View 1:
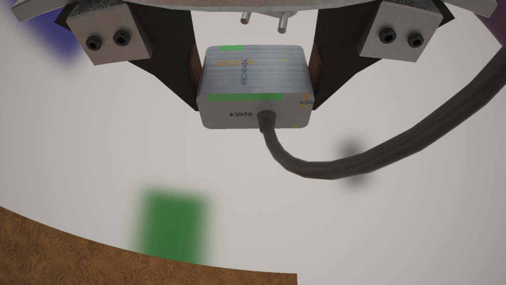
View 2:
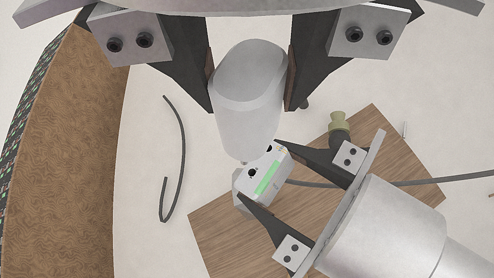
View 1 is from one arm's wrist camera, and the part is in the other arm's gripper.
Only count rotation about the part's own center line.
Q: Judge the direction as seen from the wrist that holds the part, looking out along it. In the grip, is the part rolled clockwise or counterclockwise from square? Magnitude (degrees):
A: Clockwise, 26 degrees

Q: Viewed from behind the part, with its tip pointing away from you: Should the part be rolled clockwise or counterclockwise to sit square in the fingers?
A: Counterclockwise

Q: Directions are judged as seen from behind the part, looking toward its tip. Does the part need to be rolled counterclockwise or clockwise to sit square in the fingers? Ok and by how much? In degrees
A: Counterclockwise, 26 degrees

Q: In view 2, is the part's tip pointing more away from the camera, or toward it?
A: Away
